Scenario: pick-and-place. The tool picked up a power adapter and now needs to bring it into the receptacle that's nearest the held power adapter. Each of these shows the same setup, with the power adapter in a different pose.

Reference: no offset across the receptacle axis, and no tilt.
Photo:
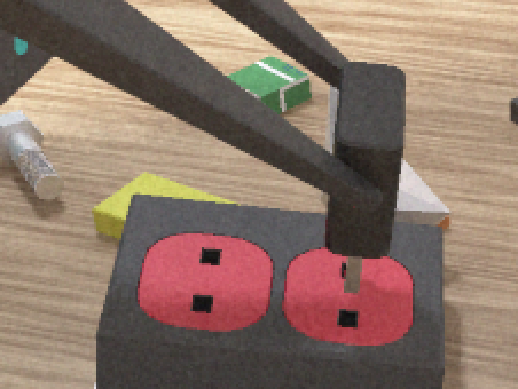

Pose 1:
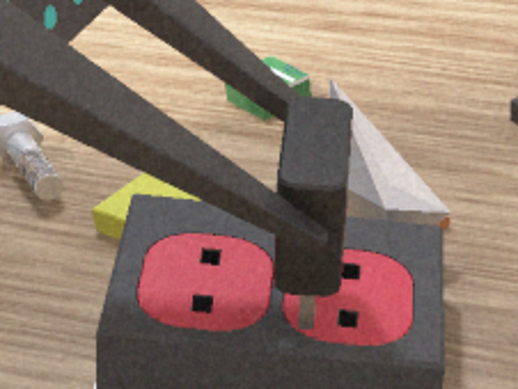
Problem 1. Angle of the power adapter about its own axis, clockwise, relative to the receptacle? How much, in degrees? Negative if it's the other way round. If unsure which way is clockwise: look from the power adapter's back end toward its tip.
+0.2

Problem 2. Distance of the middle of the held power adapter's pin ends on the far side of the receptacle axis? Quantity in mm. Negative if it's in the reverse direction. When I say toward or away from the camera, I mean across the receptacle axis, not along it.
-8

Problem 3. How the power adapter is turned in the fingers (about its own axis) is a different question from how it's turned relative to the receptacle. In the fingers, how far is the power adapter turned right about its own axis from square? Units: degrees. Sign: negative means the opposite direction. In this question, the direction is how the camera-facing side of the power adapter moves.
0.0
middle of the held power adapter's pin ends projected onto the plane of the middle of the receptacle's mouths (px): [307, 307]
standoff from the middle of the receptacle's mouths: 3 mm

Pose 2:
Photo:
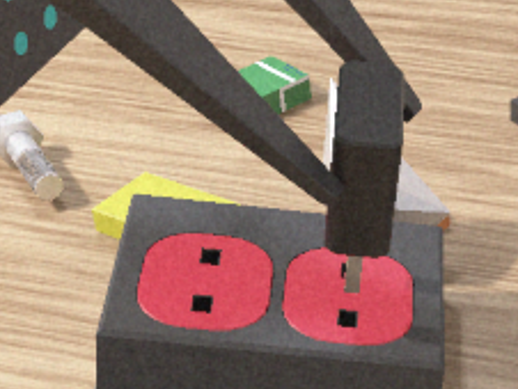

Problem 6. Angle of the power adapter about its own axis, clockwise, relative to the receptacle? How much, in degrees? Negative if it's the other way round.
0.0

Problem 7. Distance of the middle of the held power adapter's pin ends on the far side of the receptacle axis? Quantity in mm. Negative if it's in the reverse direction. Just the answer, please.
0

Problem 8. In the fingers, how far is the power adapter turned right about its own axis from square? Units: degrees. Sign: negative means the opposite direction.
+23.4
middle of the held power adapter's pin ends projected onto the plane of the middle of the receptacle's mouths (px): [349, 294]
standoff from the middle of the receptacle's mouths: 10 mm
